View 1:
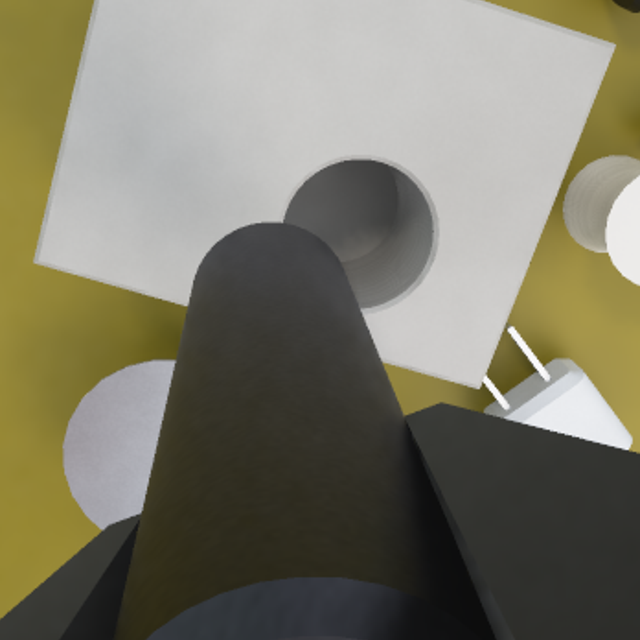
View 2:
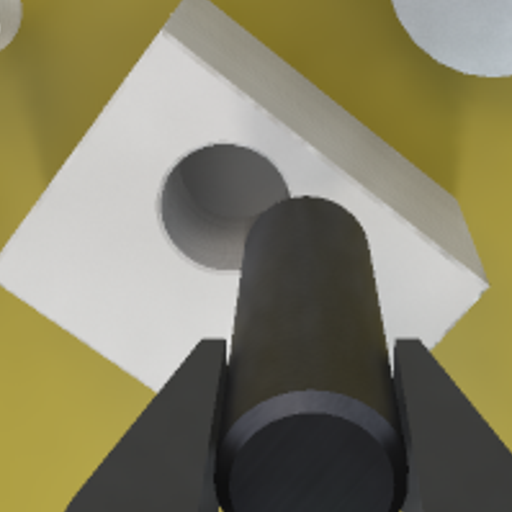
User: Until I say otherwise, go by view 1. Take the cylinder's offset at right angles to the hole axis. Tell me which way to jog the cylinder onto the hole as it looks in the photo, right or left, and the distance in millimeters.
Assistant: Right, 16.4 millimeters

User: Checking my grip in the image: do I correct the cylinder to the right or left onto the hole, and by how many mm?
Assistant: Right, 16.4 mm

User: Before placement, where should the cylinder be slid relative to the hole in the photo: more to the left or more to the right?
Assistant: It should be slid more to the right.

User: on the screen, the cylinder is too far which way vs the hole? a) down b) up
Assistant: a

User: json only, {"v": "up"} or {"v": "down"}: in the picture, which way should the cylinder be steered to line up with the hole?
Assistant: {"v": "up"}
